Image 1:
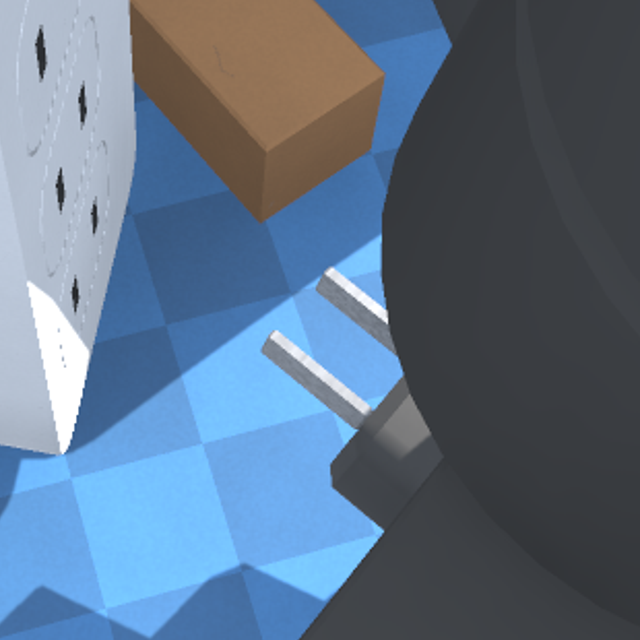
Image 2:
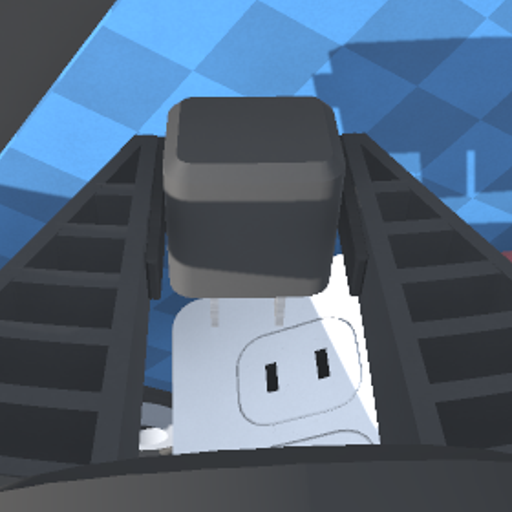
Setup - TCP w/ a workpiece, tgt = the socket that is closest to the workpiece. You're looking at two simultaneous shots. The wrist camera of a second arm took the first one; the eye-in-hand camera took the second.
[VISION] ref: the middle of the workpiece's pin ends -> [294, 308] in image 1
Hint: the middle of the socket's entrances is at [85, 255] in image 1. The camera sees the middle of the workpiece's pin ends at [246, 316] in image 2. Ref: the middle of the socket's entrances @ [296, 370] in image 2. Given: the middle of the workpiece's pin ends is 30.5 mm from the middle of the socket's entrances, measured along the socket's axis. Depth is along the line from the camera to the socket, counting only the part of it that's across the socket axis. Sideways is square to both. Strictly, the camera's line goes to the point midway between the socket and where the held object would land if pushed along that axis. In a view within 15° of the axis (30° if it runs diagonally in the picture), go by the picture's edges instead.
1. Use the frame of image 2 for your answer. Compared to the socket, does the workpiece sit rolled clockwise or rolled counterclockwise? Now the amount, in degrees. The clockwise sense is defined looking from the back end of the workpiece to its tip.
0°

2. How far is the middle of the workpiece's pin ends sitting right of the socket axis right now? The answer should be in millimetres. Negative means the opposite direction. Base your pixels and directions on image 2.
2.1

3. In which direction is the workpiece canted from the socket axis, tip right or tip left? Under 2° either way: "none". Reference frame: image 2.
left
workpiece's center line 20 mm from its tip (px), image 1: [407, 399]
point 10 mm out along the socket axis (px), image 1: [153, 267]
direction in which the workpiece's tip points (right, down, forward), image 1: [-0.76, -0.63, 0.18]
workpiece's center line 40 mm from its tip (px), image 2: [251, 172]
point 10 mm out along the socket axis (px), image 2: [278, 356]
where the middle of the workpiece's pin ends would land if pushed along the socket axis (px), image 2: [306, 366]
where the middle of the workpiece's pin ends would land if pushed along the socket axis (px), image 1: [81, 271]
